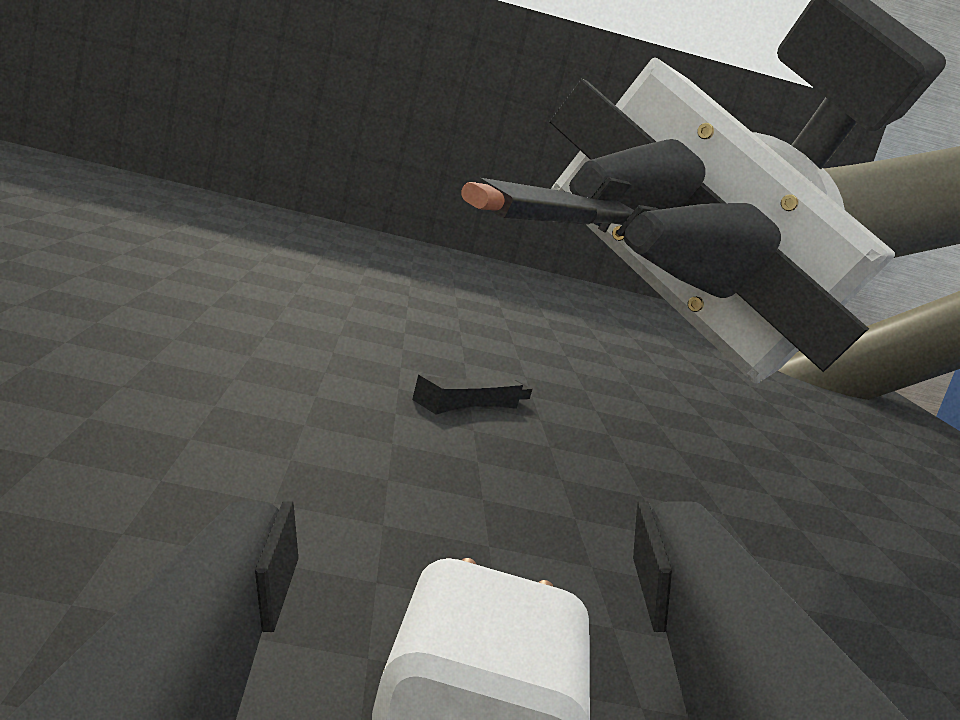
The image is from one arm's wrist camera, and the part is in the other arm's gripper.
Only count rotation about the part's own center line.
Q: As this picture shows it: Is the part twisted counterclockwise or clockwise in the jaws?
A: counterclockwise
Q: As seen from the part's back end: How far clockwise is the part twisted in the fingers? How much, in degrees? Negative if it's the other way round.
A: 12
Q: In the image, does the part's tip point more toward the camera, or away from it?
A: toward
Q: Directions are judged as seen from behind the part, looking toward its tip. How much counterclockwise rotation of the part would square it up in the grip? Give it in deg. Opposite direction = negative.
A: 12
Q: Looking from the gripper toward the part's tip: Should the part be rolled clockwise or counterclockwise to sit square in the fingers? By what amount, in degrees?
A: counterclockwise, 12°
